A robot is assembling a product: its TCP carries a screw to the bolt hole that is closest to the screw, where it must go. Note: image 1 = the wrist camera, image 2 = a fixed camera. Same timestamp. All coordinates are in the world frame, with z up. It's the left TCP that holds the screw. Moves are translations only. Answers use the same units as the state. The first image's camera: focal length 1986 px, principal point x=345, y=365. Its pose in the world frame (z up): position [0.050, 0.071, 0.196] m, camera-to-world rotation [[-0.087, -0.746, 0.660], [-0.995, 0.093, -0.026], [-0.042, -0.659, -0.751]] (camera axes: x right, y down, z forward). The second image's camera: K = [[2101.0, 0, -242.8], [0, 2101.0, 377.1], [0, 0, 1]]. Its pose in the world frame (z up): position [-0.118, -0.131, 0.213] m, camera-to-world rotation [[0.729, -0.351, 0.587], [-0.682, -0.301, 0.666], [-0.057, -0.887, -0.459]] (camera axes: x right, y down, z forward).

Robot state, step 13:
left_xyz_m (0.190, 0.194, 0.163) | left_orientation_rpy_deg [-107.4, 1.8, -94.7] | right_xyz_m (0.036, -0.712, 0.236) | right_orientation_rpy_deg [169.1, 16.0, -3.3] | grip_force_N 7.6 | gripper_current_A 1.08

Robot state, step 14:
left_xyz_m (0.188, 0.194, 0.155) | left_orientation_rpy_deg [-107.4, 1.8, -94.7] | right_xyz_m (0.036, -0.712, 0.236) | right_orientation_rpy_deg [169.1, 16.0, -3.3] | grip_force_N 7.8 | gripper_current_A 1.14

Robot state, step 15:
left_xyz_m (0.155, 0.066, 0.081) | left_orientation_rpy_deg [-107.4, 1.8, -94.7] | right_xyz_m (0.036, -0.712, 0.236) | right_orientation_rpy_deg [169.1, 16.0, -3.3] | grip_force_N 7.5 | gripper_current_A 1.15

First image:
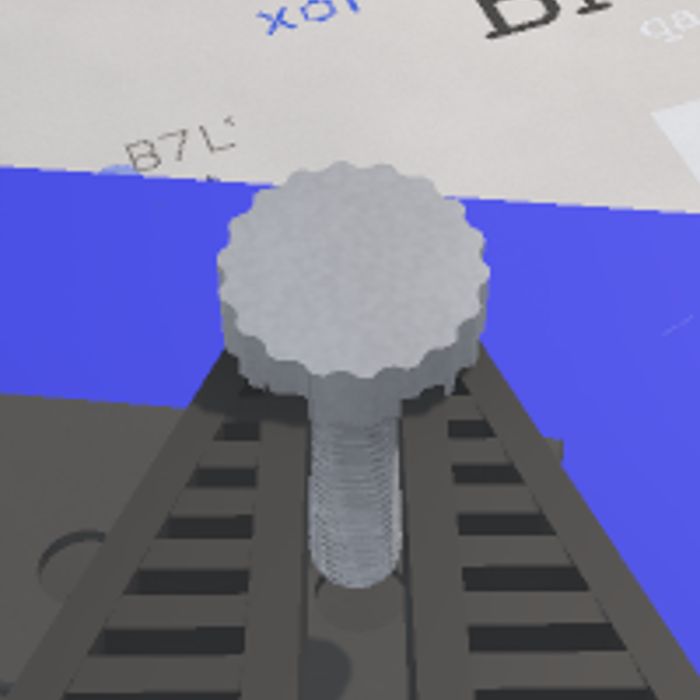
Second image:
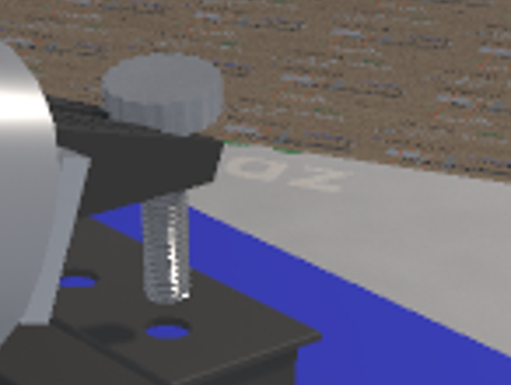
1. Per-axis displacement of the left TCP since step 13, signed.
(-0.035, -0.128, -0.082)
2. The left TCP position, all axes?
(0.155, 0.066, 0.081)
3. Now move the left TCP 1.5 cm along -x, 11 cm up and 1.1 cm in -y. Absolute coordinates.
(0.140, 0.055, 0.191)
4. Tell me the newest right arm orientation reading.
[169.1, 16.0, -3.3]
